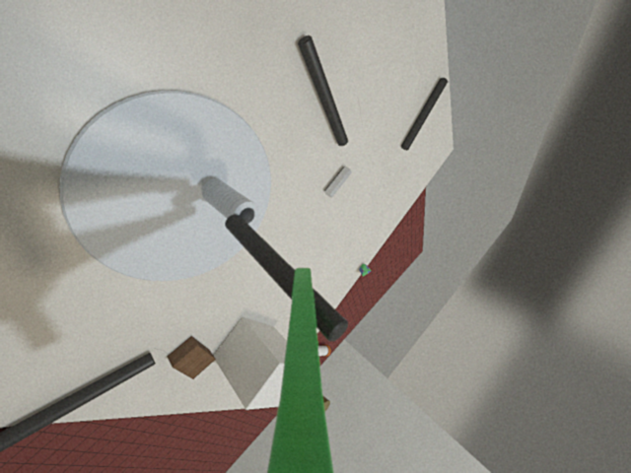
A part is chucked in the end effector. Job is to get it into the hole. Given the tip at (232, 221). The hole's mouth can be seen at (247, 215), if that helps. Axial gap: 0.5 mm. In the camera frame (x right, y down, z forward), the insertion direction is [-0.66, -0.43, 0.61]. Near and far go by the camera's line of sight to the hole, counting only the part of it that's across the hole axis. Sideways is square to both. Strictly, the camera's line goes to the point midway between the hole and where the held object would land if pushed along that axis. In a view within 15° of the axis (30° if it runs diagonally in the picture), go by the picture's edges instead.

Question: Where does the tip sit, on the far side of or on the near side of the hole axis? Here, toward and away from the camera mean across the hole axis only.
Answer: Near side

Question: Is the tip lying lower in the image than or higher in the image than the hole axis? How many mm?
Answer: 7.0 mm lower

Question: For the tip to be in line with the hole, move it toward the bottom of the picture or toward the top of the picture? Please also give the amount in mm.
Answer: 7.0 mm up

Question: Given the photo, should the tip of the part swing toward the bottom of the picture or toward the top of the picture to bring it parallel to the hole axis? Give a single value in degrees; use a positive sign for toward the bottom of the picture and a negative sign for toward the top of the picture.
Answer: 4.3

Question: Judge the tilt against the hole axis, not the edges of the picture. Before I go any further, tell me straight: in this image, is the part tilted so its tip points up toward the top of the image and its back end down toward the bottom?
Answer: Yes

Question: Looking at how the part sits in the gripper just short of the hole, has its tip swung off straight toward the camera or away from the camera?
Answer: Its tip has swung 3.2° toward the camera.

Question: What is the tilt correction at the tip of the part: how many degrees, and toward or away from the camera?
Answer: 3.2° away from the camera

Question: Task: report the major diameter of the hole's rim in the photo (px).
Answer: 18

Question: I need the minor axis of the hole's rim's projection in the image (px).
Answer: 15

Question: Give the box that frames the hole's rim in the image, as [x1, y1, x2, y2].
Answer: [238, 207, 255, 224]

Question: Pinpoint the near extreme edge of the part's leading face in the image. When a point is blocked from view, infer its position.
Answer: (227, 217)

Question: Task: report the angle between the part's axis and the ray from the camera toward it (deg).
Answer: 40.7

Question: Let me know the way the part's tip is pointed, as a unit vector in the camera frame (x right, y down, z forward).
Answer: [-0.64, -0.51, 0.57]

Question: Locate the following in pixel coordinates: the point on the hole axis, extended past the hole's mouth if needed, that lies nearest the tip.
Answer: (247, 216)

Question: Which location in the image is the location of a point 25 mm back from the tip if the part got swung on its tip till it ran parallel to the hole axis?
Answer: (258, 243)

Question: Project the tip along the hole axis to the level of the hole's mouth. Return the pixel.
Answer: (232, 221)
